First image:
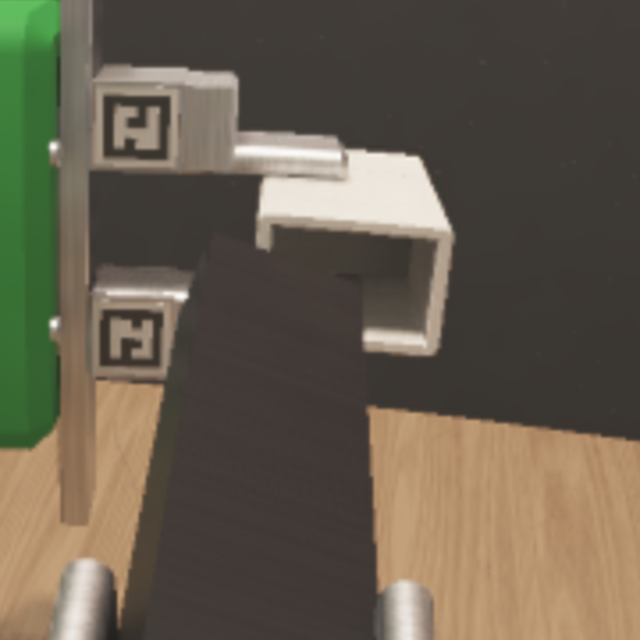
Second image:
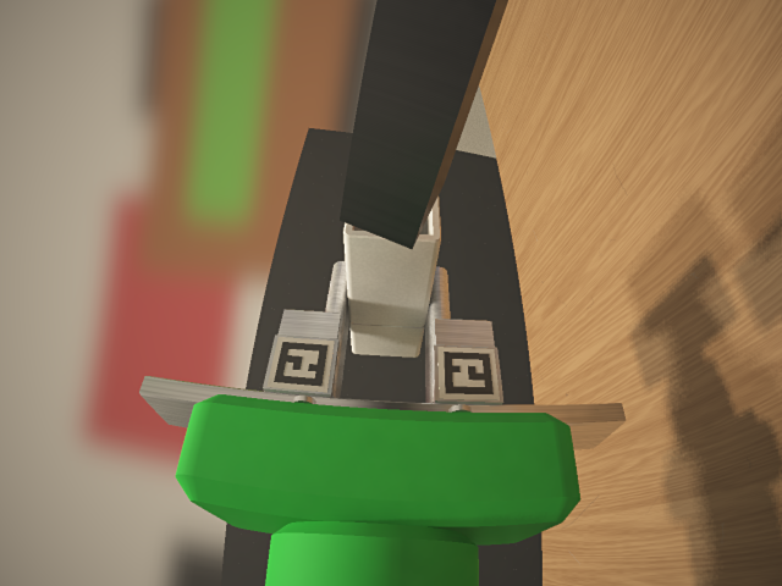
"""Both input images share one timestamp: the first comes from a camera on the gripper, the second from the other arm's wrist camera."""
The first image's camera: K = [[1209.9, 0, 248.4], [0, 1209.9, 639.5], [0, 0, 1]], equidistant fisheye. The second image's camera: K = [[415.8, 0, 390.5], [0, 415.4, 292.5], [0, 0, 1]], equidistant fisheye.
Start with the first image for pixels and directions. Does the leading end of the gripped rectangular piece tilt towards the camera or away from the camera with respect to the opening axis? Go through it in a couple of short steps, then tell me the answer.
If it were straight, the gripped rectangular piece would be seen about 19° from end-on
It's seen about 28° from end-on
Its tail end leans 28 - 19 = 9° away from the camera, so its leading end points towards the camera
=> Towards
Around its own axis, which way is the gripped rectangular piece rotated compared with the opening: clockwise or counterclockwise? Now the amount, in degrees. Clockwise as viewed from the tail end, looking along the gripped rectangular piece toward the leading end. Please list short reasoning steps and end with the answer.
Across its leading end, its midline runs from (195, 273) to (340, 325)
Matched to the opening, that would run from (190, 294) to (346, 305)
So it's rolled about 18° clockwise
=> 18 degrees clockwise
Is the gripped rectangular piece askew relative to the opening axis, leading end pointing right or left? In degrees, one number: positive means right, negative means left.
1
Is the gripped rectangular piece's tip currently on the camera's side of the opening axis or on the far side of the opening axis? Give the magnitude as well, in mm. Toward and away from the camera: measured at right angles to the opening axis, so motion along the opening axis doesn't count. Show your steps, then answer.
The first image: leading end at (268, 299), opening at (350, 285)
The second image: leading end at (395, 200), opening at (394, 195)
Let g be the gap along the axis, d the offset away from the first image's camera, and s the offset to the right in the first image
s ≈ -13.6 mm
In the first image it looks 0.6 mm out along the axis: 0.31 g + 0.94 d + 0.1 s = 0.6
In the second image it looks -1.2 mm out along the axis: 0.78 g + 0.07 d + 0.62 s = -1.2
Solving: g = 9.4 mm, d = -1.0 mm
=> 1.0 mm to the camera's side
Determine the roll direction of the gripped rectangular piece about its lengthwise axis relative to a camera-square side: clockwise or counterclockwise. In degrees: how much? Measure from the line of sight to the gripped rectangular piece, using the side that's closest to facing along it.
18 degrees clockwise
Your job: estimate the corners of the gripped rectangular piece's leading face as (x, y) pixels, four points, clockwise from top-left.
(212, 230), (360, 285), (321, 364), (178, 314)
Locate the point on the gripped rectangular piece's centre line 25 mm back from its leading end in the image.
(262, 378)
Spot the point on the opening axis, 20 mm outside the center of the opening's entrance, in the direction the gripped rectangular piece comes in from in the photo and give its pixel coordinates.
(355, 325)
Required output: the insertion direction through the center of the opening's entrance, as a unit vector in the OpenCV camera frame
[0.04, -0.57, 0.82]
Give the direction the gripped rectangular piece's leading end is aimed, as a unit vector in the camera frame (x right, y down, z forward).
[0.05, -0.69, 0.72]
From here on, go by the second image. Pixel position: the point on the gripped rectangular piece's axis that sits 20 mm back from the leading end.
(416, 125)
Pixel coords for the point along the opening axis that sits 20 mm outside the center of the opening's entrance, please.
(398, 130)
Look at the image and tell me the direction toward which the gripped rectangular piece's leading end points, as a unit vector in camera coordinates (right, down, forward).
[-0.19, 0.59, 0.78]
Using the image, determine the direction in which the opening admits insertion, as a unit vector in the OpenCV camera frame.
[-0.04, 0.61, 0.79]
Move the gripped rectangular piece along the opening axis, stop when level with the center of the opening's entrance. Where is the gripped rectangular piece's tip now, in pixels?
(394, 230)
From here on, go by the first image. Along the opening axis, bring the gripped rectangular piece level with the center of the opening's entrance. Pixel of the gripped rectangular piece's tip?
(269, 281)
